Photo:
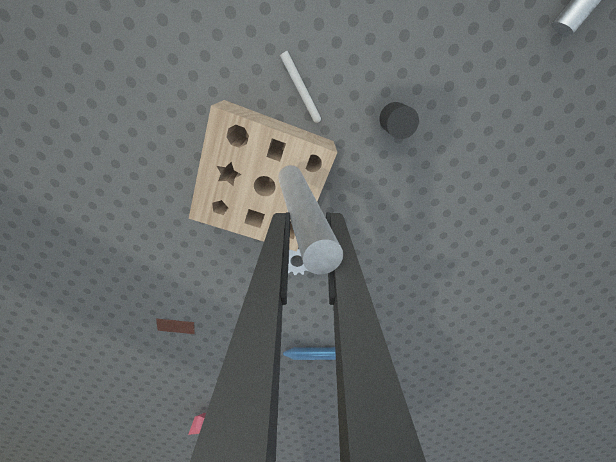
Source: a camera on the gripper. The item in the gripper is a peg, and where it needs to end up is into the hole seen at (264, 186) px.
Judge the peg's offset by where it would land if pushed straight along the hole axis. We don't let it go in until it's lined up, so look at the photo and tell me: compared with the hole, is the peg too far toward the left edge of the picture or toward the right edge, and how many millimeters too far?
Toward the right edge, 13 mm

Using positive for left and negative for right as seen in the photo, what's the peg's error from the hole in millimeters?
-13 mm

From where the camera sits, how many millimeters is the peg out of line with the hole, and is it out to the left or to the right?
13 mm, to the right

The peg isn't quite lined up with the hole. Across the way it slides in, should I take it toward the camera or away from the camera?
away

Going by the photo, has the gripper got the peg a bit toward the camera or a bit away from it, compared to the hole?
A bit toward the camera, 22 mm.

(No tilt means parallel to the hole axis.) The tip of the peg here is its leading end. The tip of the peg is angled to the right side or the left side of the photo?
It is angled to the left side.

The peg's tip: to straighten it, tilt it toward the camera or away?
Toward, by 3°.
